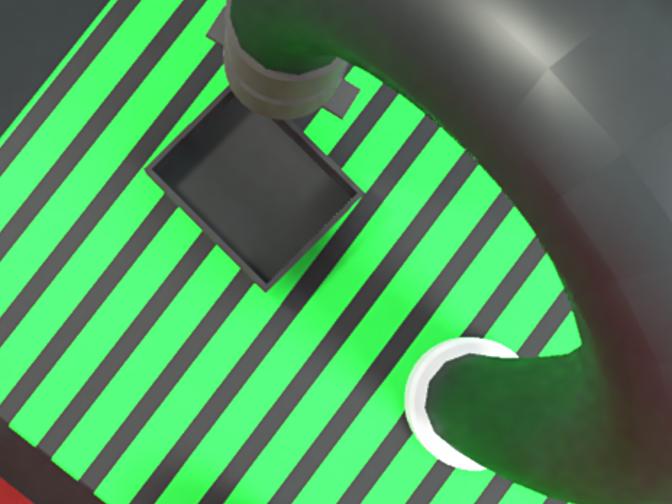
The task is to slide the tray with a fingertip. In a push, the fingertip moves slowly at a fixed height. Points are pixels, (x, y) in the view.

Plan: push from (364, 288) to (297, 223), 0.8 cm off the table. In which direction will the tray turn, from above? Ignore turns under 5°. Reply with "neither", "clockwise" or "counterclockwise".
neither
